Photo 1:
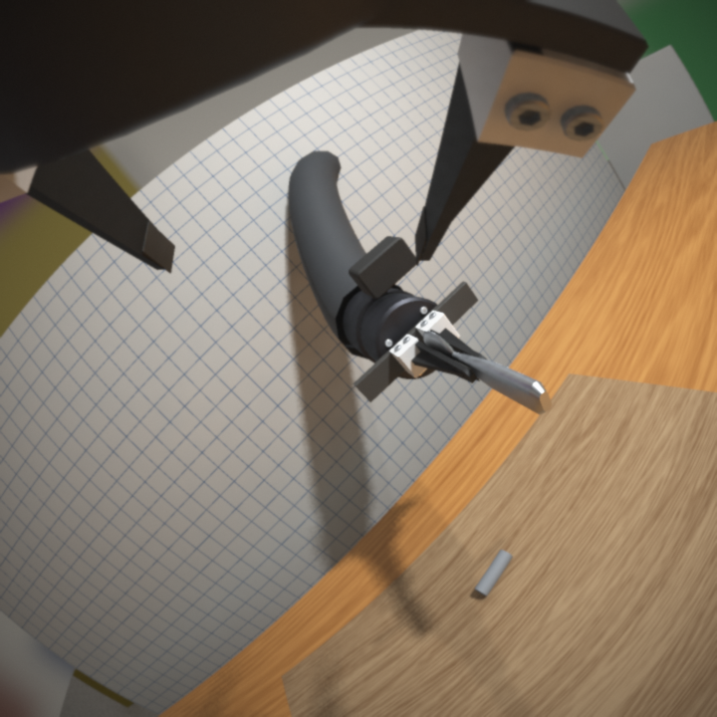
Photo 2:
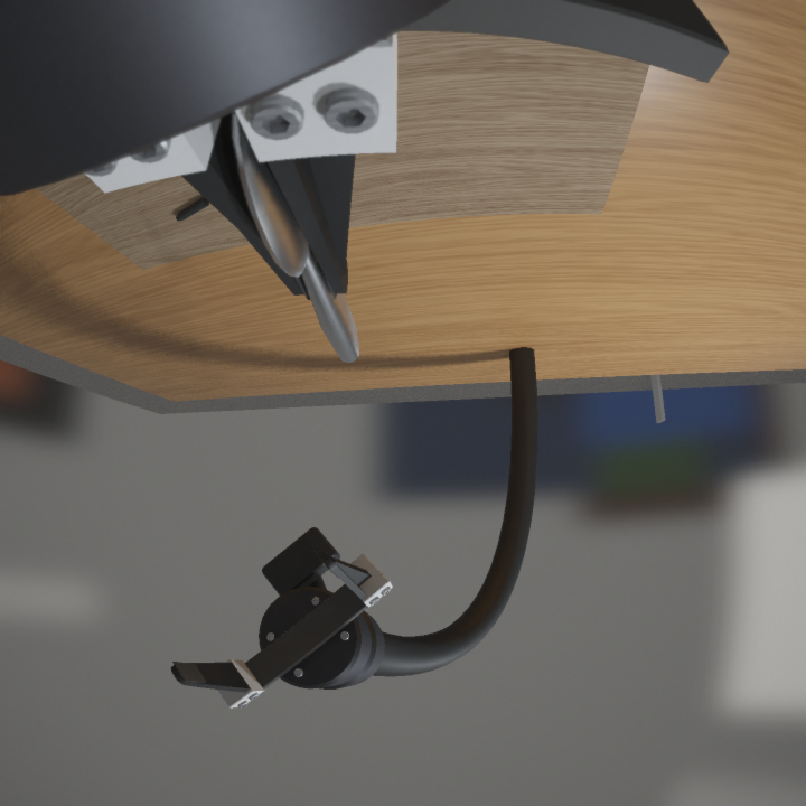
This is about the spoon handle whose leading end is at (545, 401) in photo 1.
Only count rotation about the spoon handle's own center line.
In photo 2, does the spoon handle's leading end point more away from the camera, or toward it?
away

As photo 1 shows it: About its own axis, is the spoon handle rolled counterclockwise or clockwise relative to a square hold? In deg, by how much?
clockwise, 8°

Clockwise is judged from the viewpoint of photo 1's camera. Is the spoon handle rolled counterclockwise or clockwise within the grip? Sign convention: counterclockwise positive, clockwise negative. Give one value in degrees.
-8
